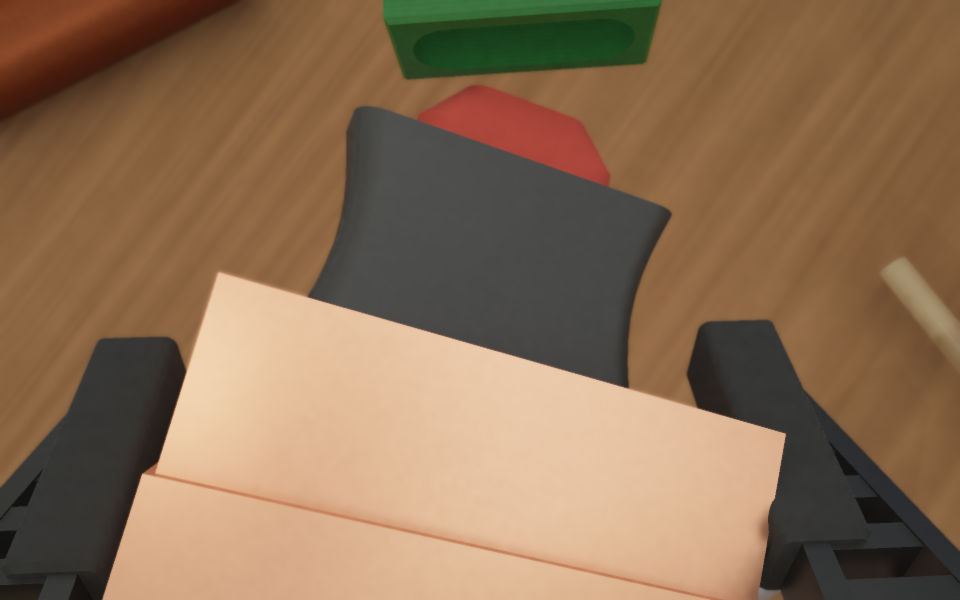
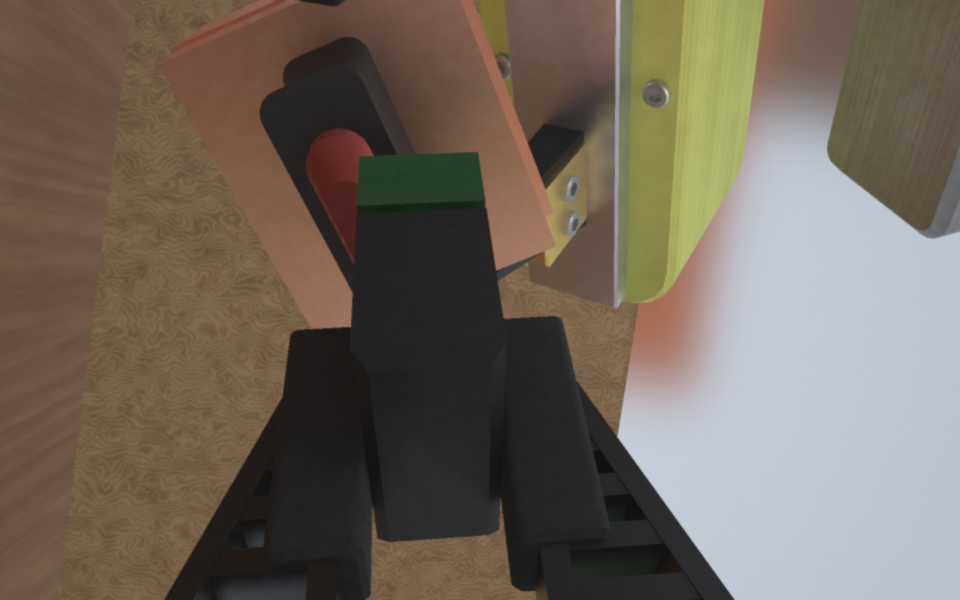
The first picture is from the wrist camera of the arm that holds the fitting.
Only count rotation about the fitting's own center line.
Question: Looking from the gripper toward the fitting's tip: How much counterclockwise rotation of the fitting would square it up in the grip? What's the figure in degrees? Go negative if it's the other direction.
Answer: 14
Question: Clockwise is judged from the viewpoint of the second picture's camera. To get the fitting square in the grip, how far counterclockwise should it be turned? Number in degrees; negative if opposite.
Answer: -14
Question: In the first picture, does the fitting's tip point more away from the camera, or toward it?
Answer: away
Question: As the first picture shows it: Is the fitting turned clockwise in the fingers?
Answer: yes
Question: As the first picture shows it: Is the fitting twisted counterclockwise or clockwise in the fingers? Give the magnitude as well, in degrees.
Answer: clockwise, 14°
